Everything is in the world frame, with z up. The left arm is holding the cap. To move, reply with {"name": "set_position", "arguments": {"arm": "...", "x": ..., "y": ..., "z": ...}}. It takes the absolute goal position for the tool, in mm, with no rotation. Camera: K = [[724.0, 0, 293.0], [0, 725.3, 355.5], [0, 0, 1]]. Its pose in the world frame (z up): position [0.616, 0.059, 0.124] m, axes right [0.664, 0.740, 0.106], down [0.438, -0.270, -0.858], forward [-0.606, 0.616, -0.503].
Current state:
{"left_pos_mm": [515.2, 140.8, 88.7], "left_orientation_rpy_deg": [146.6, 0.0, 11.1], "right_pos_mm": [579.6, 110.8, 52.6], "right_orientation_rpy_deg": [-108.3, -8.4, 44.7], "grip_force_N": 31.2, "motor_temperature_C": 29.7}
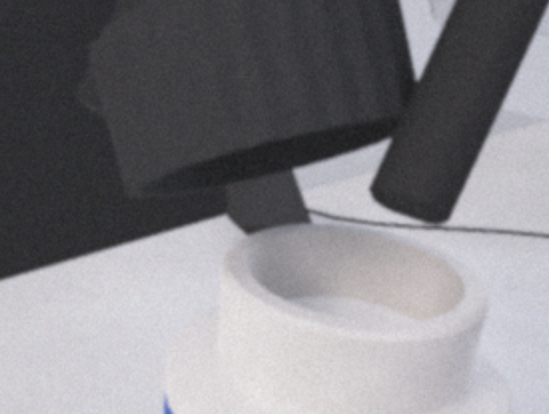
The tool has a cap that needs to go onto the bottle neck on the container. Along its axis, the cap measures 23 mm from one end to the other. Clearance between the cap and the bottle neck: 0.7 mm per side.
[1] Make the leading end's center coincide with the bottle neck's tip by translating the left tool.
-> {"name": "set_position", "arguments": {"arm": "left", "x": 534.4, "y": 145.1, "z": 74.0}}
